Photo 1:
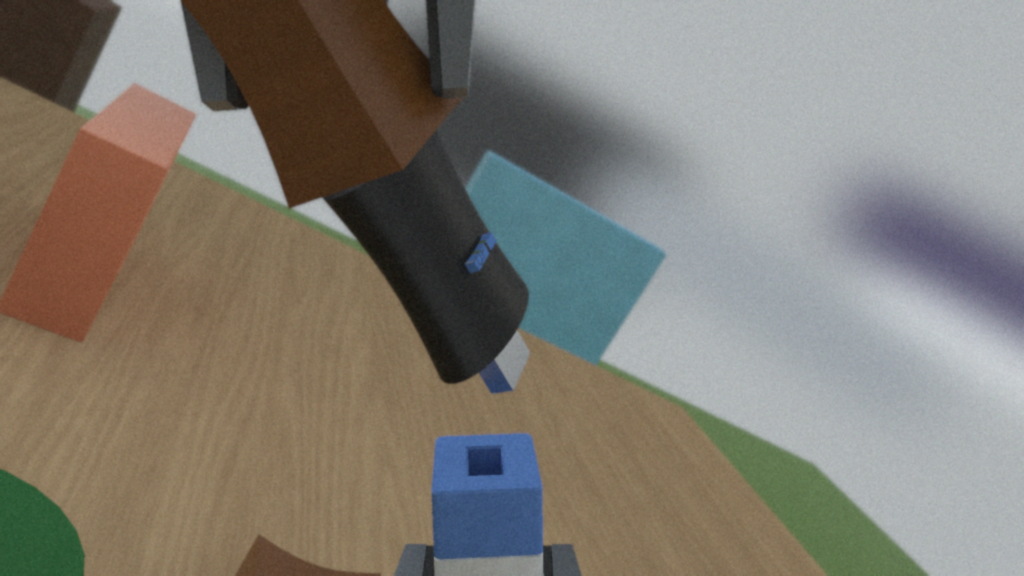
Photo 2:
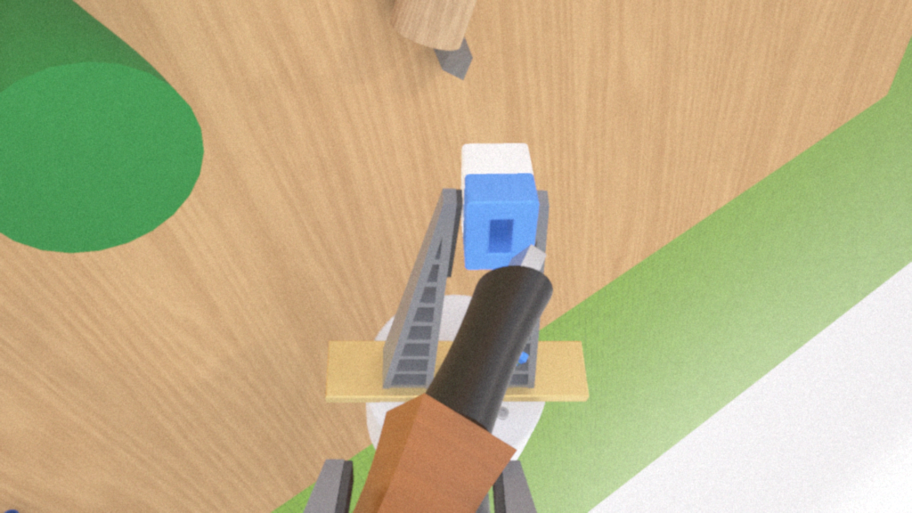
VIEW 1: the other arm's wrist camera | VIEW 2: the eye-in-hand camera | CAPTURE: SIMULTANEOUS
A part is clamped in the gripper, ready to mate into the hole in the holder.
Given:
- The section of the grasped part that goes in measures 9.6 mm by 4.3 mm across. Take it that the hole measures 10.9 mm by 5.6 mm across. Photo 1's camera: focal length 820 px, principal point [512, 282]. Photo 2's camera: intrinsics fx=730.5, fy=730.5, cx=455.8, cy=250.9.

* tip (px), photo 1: [511, 373]
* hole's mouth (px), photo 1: [485, 459]
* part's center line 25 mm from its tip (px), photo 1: [440, 255]
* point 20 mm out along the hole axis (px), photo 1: [482, 343]
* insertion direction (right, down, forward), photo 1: [0.02, 0.98, 0.20]
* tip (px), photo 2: [528, 255]
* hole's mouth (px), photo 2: [500, 237]
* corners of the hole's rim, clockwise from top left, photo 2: [490, 220], [513, 220], [510, 253], [488, 254]
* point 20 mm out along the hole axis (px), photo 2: [508, 297]
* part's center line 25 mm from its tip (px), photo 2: [485, 348]
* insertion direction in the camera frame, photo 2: [-0.04, -0.68, 0.73]
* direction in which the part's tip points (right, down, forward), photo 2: [0.41, -0.77, 0.49]
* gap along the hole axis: 13 mm
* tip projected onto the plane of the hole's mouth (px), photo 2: [522, 219]
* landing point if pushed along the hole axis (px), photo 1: [512, 444]
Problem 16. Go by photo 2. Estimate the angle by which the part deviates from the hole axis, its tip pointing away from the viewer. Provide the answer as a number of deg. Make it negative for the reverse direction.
-10.3
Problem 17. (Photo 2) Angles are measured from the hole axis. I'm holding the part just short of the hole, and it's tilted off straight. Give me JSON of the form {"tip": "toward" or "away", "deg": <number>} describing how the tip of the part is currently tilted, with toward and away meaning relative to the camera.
{"tip": "toward", "deg": 10.3}
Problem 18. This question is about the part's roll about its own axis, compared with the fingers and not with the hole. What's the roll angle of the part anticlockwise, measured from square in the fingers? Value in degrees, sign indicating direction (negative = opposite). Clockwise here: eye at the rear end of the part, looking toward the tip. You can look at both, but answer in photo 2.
-24.0
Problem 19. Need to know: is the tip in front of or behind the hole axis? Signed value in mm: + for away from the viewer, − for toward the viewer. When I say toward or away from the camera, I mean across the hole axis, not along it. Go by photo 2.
-5
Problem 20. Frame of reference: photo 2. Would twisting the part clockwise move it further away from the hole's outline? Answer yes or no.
Yes
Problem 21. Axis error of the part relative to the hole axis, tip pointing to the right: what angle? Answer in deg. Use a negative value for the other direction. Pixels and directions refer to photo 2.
28.5
